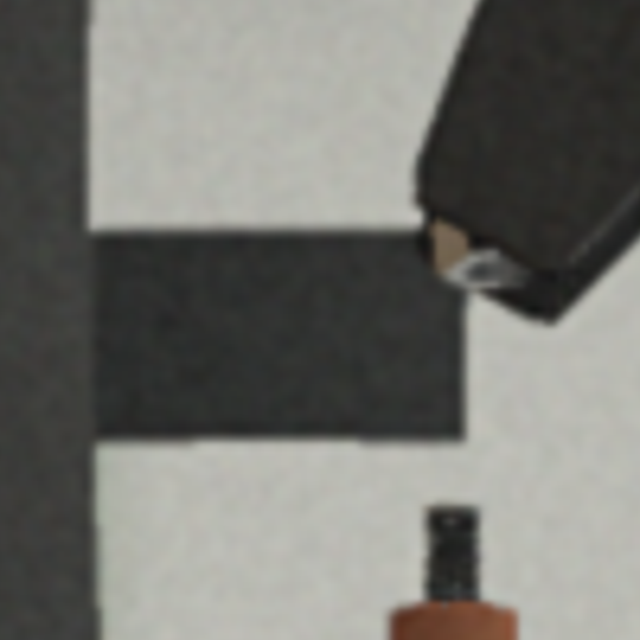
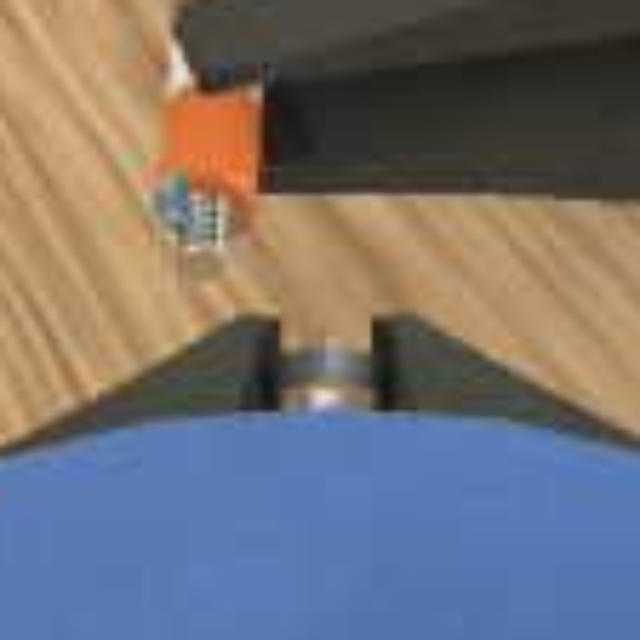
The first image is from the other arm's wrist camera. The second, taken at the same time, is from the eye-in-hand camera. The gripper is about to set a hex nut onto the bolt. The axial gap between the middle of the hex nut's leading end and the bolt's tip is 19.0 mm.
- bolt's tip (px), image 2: [200, 266]
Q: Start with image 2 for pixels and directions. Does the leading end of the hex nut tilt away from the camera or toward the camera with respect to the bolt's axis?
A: toward
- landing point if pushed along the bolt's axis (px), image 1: [500, 473]
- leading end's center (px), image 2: [327, 365]
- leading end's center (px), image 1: [499, 269]
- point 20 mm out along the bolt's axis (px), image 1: [453, 312]
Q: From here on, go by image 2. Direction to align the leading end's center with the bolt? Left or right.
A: left
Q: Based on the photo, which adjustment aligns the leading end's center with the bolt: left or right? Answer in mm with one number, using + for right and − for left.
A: -14.8
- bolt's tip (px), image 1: [453, 508]
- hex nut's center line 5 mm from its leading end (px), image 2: [327, 404]
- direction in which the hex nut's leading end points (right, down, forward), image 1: [0.11, 0.99, -0.09]
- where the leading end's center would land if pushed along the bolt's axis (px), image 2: [327, 241]
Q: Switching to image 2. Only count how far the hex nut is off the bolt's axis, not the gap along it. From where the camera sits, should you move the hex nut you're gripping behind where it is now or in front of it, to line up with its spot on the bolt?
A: Behind
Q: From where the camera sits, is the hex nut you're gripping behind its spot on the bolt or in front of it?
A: In front
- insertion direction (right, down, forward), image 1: [0.00, 1.00, -0.09]
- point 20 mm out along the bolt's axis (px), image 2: [190, 396]
